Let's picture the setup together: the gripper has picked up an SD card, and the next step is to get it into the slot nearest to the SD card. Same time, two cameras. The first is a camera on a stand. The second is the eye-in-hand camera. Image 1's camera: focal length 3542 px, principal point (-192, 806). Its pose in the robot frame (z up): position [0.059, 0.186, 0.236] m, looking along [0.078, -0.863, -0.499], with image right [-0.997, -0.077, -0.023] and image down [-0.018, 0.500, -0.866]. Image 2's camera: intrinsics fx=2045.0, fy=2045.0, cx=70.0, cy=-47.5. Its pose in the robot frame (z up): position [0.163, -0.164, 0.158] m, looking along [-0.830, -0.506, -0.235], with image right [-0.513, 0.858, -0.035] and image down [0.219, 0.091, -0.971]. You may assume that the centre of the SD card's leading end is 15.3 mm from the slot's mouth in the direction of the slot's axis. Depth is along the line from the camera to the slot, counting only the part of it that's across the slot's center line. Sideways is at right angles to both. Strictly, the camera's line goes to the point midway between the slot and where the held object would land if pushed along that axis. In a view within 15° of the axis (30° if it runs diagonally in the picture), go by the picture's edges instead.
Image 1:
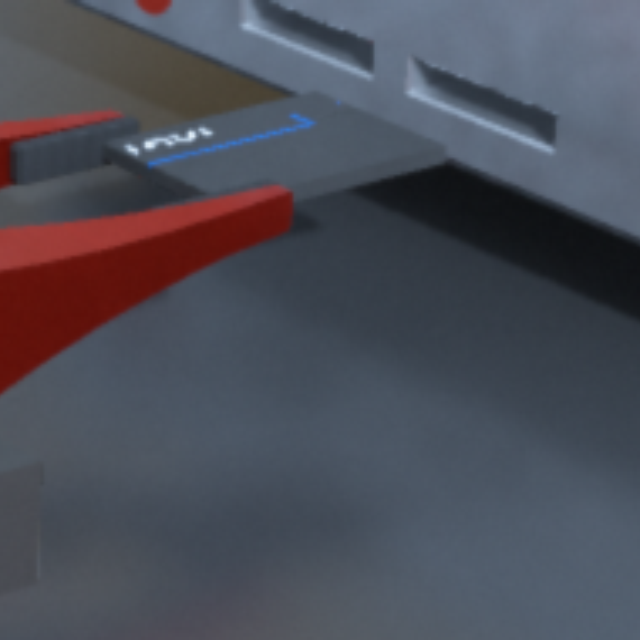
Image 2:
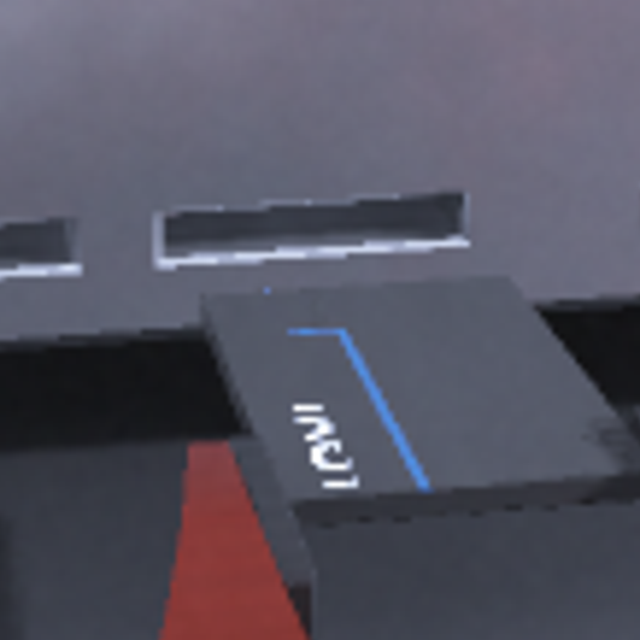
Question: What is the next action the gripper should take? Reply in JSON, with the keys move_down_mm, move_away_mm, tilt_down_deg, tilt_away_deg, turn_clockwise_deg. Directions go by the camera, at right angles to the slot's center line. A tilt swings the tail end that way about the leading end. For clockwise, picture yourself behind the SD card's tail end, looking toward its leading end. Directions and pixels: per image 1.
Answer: {"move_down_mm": 0.2, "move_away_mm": 0.1, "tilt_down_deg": 0, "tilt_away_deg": 0, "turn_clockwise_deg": 0}
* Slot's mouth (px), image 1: (479, 103)
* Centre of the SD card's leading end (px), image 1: (380, 125)
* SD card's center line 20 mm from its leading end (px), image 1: (246, 159)
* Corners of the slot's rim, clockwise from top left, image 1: (410, 59), (553, 116), (551, 149), (408, 91)
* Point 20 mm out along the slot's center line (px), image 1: (349, 135)
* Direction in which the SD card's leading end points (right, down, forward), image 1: [0.85, -0.28, 0.45]
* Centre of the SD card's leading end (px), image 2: (354, 296)
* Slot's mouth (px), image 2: (313, 228)
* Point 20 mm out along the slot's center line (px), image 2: (368, 324)
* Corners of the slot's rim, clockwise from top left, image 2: (161, 216), (464, 196), (463, 240), (162, 261)
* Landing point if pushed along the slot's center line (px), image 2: (313, 225)
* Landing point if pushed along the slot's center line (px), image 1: (479, 101)
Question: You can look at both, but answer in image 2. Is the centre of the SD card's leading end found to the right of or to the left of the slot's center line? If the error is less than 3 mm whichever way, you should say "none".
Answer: none
